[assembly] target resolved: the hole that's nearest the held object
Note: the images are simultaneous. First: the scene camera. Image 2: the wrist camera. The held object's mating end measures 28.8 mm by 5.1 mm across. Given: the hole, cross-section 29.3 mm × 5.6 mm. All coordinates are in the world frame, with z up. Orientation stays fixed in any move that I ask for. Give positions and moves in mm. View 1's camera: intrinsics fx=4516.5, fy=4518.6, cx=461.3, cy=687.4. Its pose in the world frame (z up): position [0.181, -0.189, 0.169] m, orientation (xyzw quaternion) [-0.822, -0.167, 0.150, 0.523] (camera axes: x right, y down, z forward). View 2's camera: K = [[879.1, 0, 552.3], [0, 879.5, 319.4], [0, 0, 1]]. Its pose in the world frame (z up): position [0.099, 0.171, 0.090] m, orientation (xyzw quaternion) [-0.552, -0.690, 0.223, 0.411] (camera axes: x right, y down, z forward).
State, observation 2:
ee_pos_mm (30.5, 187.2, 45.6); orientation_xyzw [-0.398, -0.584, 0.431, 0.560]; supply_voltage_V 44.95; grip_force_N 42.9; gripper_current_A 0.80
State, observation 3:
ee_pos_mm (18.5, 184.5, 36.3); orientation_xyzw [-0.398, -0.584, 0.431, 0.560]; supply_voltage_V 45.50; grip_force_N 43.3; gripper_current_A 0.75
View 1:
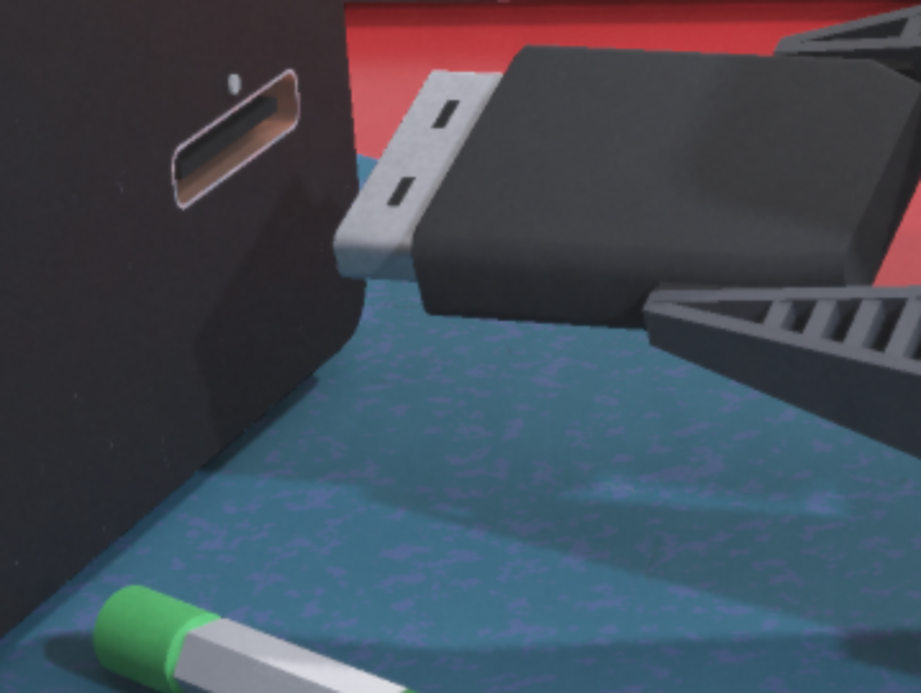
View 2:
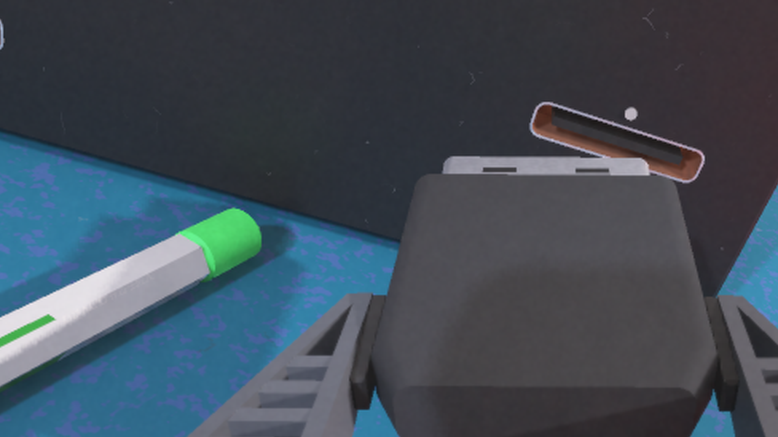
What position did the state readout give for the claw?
(18.5, 184.5, 36.3)
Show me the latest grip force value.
43.3 N
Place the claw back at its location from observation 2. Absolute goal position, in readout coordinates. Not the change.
(30.5, 187.2, 45.6)
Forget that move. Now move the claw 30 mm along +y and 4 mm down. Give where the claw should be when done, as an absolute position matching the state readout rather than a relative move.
(18.5, 214.5, 32.3)
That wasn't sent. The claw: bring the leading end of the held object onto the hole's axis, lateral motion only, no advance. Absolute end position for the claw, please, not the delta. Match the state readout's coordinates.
(17.7, 197.8, 34.4)
